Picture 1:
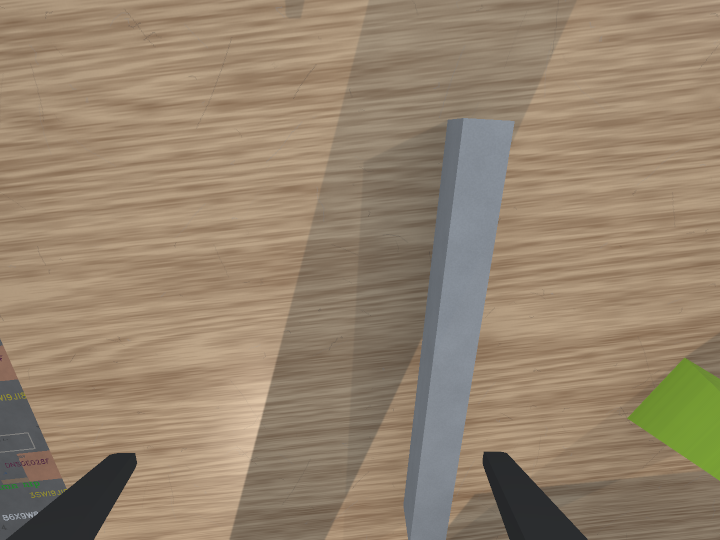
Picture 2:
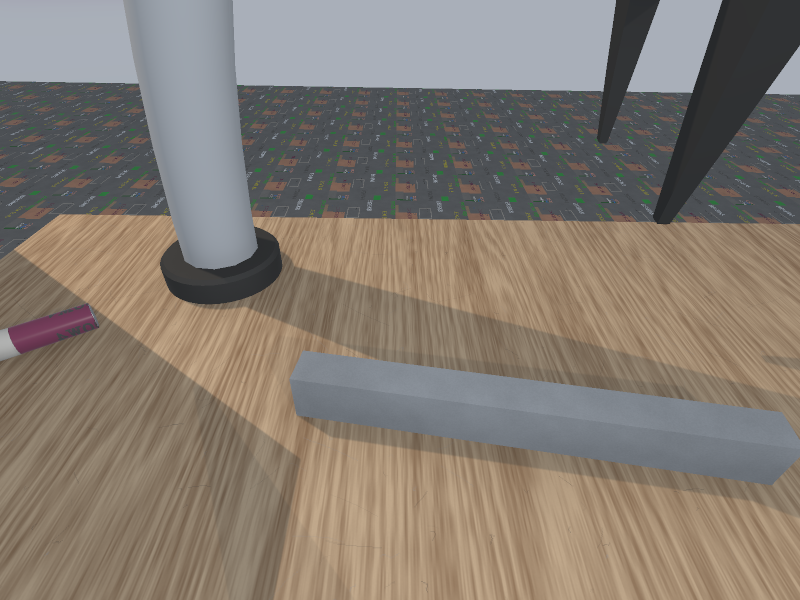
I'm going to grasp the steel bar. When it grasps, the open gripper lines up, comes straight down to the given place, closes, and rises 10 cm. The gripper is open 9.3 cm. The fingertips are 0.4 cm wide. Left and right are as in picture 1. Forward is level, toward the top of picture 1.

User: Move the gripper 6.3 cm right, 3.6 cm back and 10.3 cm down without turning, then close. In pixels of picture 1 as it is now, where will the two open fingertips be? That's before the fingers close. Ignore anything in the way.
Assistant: (361, 364) and (533, 364)

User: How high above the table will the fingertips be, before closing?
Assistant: 2.0 cm

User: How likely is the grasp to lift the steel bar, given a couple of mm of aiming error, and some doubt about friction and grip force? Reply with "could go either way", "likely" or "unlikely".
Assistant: likely

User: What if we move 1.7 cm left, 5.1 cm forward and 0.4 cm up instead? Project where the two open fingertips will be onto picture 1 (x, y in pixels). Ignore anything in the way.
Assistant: (4, 283) and (432, 286)

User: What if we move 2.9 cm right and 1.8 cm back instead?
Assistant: (252, 507) and (577, 505)

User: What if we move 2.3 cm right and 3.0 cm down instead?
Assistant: (248, 389) and (521, 389)

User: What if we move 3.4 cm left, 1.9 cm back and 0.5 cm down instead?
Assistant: (39, 497) and (358, 495)

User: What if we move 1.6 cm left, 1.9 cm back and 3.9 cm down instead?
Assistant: (155, 420) and (405, 419)

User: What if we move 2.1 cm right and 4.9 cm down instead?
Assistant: (256, 359) and (498, 359)

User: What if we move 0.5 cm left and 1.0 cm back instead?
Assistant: (122, 486) and (460, 484)
